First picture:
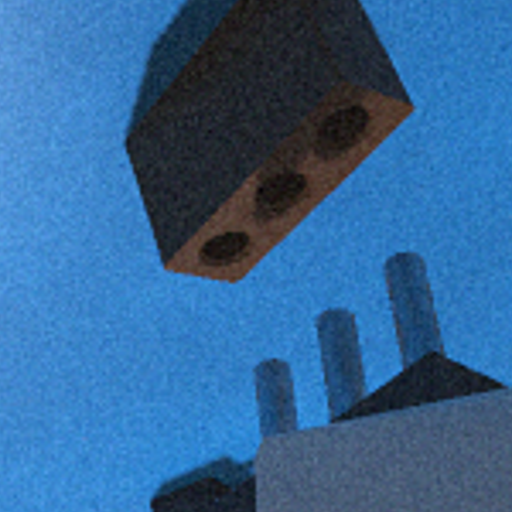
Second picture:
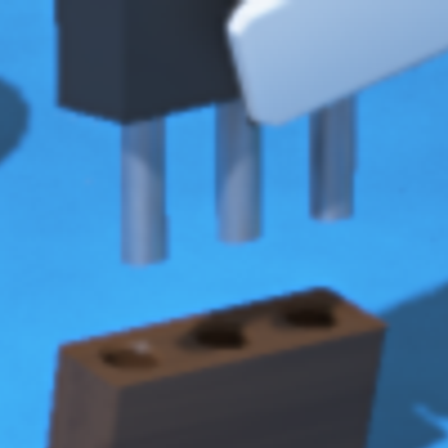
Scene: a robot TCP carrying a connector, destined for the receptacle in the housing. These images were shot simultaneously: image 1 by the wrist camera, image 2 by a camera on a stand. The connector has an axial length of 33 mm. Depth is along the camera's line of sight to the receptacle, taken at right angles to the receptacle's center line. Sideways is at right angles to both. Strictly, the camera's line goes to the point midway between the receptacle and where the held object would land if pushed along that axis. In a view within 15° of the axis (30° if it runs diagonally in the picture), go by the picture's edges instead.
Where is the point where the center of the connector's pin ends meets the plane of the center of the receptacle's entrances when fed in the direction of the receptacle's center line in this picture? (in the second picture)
(221, 359)
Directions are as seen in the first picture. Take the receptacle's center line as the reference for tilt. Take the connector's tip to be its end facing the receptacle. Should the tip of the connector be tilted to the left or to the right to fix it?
The tip should be tilted to the left.
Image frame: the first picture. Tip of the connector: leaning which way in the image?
Right
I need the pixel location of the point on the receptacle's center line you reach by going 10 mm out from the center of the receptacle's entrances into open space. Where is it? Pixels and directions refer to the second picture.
(234, 253)
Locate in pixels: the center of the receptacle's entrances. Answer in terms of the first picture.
(284, 191)
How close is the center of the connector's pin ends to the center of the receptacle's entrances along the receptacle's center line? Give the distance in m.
0.0146 m
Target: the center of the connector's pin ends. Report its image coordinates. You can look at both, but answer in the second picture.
(238, 237)
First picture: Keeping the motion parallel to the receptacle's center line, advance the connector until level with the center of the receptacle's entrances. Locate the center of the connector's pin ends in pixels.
(297, 217)
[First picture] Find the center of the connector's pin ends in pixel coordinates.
(335, 320)
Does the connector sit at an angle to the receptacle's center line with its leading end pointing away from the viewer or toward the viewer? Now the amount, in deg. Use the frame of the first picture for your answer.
Away, 8°
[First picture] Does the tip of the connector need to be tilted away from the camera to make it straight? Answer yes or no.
no
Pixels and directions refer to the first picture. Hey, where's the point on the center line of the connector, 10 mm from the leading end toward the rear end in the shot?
(347, 394)
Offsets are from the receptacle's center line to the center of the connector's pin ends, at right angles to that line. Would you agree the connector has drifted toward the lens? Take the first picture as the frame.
No
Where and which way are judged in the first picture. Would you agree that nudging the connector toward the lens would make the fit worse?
No
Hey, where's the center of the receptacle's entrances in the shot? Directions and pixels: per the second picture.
(222, 335)
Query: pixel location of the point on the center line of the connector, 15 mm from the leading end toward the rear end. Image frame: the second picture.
(238, 102)
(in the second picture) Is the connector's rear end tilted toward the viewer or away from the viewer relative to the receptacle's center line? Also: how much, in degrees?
Away, 8°
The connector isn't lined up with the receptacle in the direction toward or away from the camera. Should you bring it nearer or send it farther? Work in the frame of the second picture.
Farther
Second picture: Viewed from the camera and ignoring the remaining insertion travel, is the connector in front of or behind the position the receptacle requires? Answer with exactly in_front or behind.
in_front
